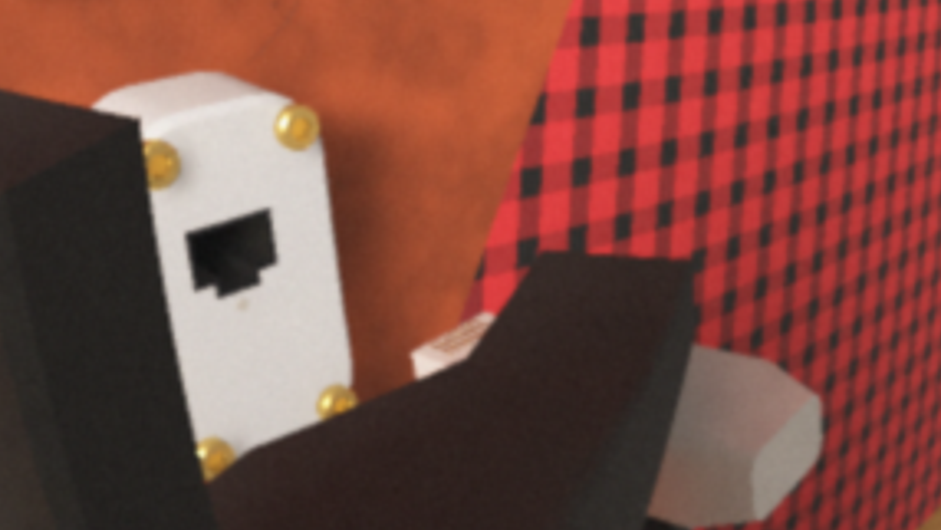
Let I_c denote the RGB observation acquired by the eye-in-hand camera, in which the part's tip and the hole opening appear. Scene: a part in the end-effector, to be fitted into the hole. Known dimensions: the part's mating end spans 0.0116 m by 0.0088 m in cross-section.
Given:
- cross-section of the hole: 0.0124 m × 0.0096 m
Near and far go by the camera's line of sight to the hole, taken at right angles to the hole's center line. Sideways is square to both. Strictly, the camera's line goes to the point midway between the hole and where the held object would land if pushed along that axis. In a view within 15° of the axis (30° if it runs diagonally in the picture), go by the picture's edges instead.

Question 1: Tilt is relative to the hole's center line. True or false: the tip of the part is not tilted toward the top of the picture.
True
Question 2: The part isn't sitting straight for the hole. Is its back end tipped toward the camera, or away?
Away
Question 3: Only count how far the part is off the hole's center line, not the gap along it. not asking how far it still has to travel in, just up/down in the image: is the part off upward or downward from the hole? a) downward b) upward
b
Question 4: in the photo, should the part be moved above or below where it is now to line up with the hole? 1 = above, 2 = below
2
